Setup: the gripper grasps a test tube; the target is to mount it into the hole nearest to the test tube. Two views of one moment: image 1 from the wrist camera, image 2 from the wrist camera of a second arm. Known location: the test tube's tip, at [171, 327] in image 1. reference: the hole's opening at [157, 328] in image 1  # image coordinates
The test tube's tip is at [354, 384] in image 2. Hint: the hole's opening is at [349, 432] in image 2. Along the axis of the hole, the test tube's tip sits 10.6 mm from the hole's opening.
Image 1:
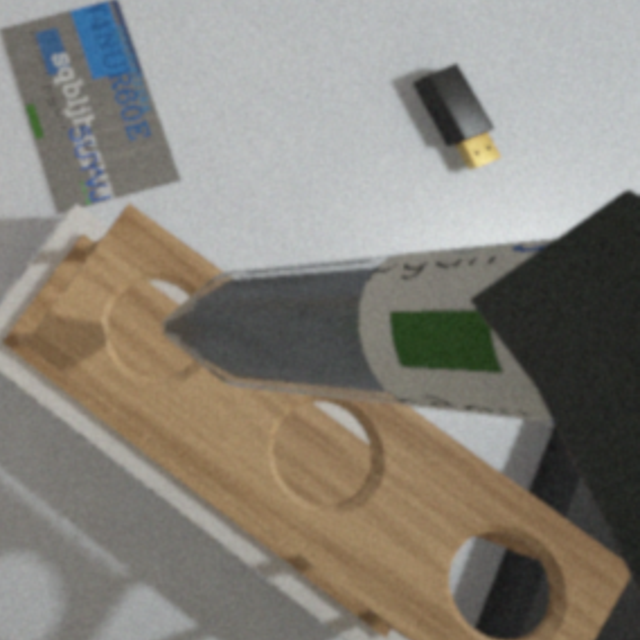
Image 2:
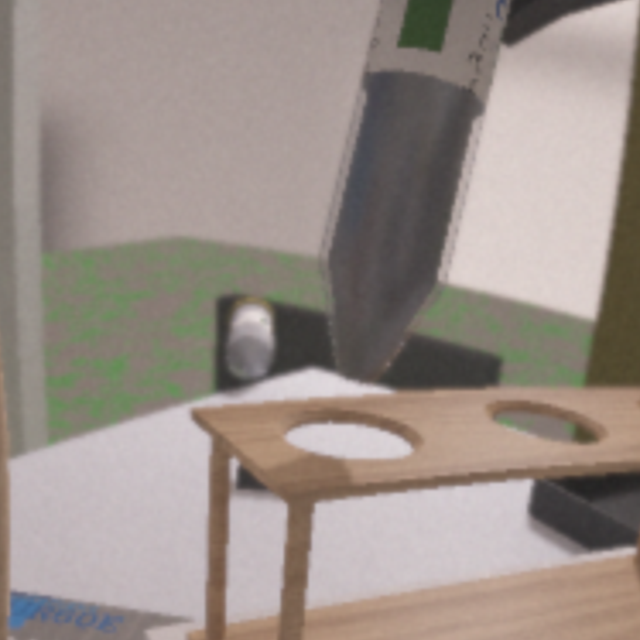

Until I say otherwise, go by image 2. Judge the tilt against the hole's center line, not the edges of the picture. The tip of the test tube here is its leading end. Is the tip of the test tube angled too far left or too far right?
Too far left
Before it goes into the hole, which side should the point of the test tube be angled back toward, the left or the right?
It should be angled back toward the right.
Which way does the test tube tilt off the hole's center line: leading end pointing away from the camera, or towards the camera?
towards
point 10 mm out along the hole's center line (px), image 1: [170, 327]
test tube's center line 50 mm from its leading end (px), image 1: [339, 328]
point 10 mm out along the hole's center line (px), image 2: [354, 387]
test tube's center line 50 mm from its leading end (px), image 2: [408, 160]
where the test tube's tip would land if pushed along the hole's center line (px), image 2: [350, 432]
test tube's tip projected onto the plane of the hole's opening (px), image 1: [158, 328]
